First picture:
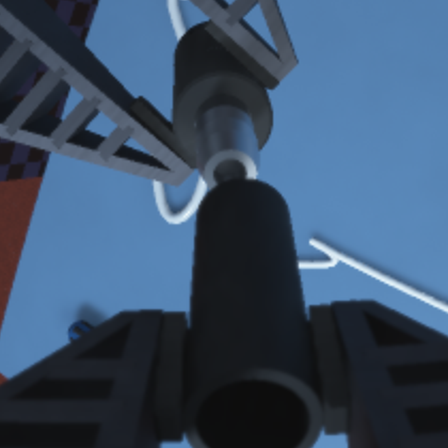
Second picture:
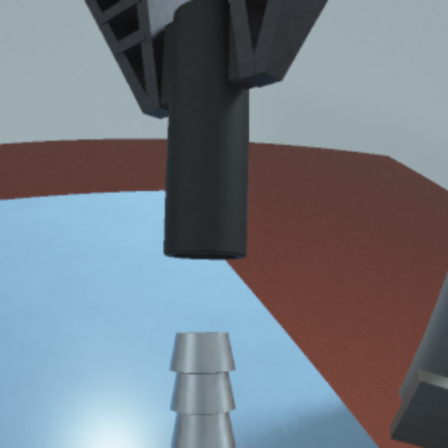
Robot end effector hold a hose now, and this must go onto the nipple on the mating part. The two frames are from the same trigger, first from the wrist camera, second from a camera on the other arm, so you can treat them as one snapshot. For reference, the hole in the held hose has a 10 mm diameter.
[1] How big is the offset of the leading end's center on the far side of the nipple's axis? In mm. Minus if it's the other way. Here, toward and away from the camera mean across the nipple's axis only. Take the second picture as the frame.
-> 2
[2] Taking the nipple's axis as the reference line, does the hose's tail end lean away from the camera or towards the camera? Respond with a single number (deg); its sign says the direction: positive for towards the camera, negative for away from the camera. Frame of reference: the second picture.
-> 2
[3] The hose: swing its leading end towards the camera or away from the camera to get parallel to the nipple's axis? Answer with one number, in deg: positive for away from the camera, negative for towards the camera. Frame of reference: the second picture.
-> -2
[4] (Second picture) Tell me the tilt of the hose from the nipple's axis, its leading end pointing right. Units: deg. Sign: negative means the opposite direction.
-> -2
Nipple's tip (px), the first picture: (230, 174)
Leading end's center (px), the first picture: (243, 219)
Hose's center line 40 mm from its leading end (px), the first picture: (252, 423)
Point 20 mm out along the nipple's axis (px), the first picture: (239, 240)
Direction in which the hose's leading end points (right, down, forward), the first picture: [-0.04, -0.33, 0.94]
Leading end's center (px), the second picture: (205, 256)
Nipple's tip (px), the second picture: (202, 332)
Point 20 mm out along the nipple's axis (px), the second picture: (200, 195)
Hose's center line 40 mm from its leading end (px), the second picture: (211, 17)
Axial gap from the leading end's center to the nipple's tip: 11 mm
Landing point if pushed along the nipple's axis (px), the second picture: (205, 331)
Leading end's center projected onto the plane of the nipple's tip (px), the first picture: (237, 185)
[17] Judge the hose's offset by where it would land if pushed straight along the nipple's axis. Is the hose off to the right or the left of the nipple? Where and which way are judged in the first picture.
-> It's off to the right.
